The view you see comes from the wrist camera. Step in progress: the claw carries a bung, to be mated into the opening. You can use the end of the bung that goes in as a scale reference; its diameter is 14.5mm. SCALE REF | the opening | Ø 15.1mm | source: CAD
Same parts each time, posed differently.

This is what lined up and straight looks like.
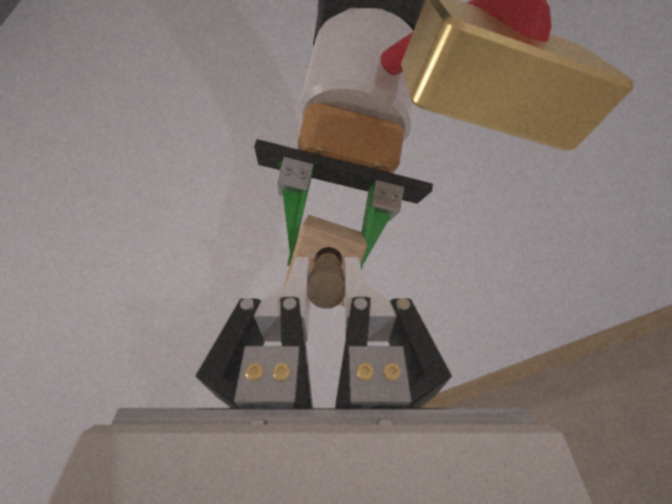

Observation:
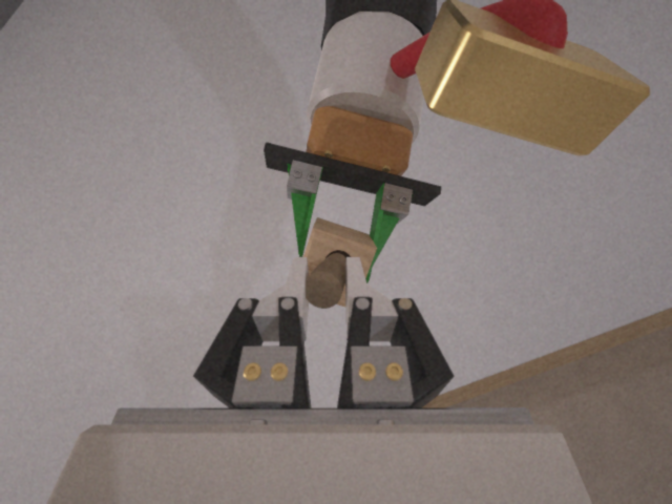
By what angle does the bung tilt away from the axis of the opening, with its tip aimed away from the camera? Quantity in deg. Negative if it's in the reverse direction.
0.3

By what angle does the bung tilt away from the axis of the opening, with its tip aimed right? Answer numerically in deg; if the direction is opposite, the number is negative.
9.2

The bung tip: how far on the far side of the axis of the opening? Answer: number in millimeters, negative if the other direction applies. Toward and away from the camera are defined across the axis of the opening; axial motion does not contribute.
-1.7
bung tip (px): [336, 263]
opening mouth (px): [338, 264]
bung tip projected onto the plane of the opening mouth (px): [336, 260]
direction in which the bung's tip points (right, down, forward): [0.16, -0.23, 0.96]
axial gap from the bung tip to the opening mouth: 5.0 mm

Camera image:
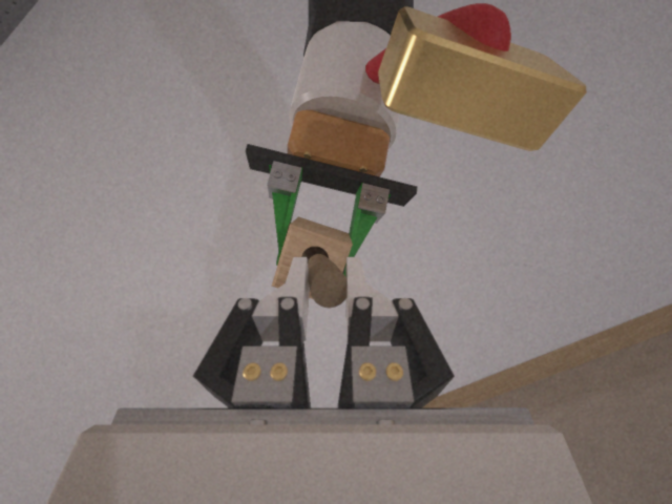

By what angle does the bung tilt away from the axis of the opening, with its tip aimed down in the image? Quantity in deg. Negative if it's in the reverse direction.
-0.4

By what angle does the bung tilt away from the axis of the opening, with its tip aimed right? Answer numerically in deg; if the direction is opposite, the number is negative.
-10.2

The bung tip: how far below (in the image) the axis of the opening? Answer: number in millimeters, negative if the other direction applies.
-0.2
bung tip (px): [318, 264]
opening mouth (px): [315, 259]
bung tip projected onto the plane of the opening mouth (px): [319, 259]
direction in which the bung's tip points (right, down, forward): [-0.18, -0.21, 0.96]

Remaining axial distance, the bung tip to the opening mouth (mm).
Can't tell exactly when looking along the axis: roughly 0 to 15 mm. A side view would settle it.
